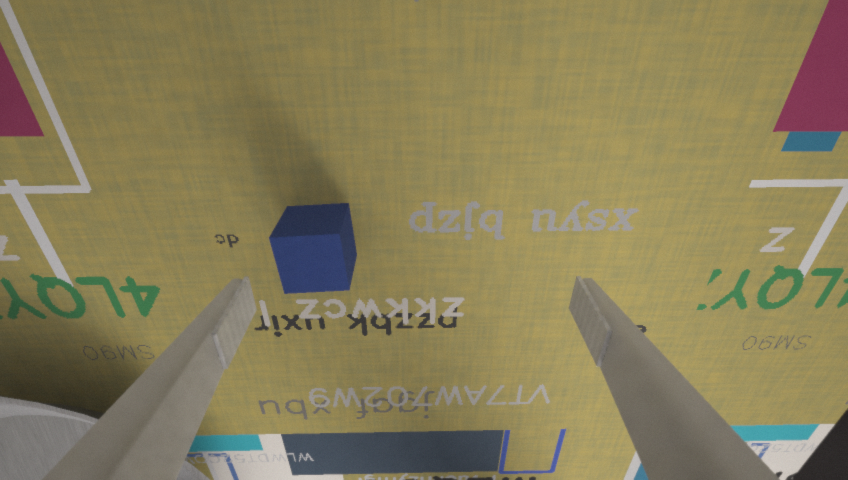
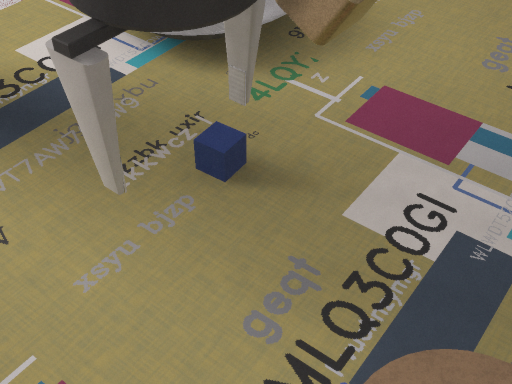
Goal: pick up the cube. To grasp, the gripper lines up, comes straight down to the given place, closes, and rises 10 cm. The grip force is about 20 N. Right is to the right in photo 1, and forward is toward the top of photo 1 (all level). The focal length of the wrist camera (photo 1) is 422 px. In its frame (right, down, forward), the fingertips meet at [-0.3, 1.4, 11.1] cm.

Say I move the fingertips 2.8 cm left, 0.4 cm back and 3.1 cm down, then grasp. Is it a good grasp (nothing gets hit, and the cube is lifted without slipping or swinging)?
Yes

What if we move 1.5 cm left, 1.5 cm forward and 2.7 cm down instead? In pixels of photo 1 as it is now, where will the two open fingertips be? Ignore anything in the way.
[221, 196] and [502, 197]

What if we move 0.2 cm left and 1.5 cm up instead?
[224, 333] and [585, 331]

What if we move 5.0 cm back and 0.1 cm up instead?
[284, 418] and [545, 415]

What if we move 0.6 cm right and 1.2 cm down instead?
[289, 267] and [581, 267]

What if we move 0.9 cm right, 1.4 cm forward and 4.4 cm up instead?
[199, 394] and [729, 390]
